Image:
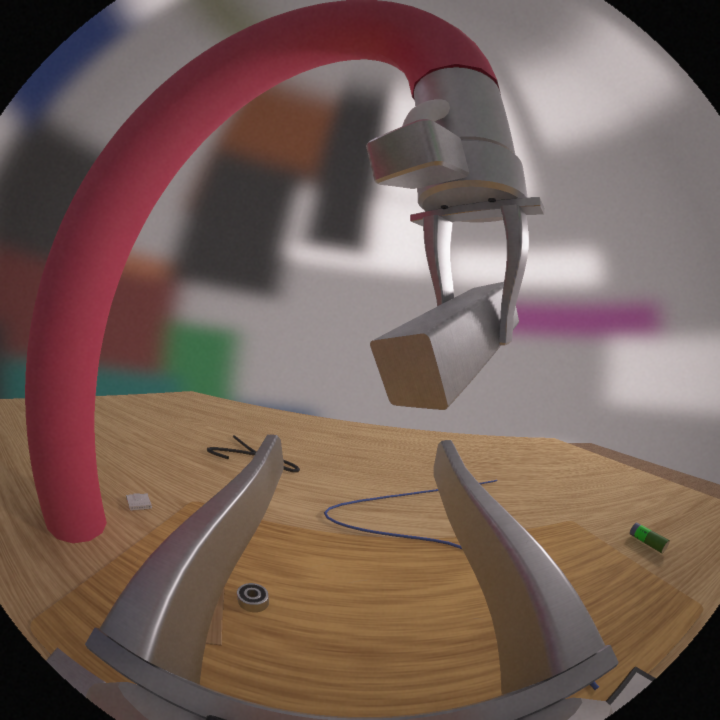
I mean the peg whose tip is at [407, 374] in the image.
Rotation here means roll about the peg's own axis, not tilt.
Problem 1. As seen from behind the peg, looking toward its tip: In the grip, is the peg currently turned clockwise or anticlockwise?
clockwise
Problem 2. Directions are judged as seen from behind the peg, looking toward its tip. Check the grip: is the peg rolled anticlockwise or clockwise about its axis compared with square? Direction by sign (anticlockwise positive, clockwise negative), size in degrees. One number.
-12
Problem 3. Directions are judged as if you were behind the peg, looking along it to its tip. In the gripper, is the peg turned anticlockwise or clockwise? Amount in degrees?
12° clockwise
